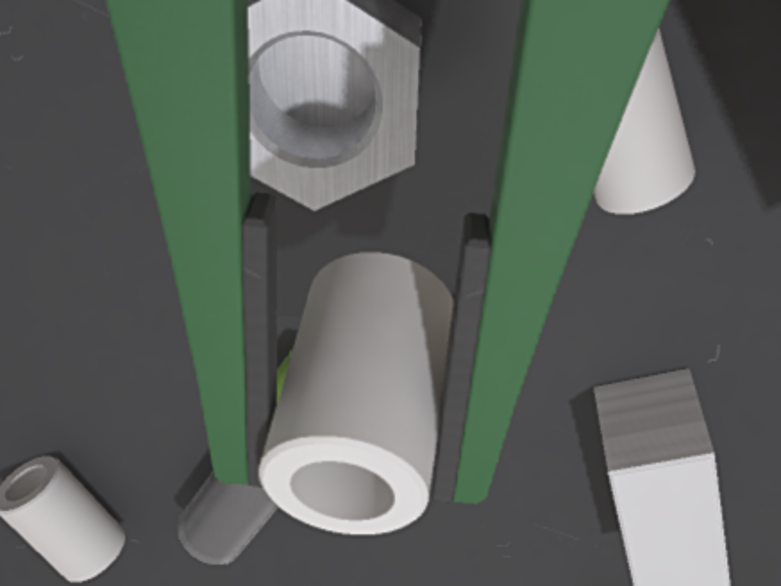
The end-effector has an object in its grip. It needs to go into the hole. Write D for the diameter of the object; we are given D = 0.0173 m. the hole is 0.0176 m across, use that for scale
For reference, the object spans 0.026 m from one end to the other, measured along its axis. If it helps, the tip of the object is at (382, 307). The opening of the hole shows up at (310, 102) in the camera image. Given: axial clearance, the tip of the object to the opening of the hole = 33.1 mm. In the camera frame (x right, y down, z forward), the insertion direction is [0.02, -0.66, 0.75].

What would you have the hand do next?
Tilt the object's rear end 4 degrees right and 11 degrees closer to the camera, pivoting on its leading end. Move the object 13.1 mm left and 7.9 mm closer to the camera. Then push it straight in.
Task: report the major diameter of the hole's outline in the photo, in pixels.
132
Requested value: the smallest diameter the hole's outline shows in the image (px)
119
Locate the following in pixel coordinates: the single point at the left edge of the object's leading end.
(310, 290)
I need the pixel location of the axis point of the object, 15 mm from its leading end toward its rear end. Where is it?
(360, 406)
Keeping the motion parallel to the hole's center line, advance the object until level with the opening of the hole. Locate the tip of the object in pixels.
(394, 172)
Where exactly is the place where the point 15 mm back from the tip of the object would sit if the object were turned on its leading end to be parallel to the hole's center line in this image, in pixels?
(374, 390)
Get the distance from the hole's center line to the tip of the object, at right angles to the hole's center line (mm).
15.3
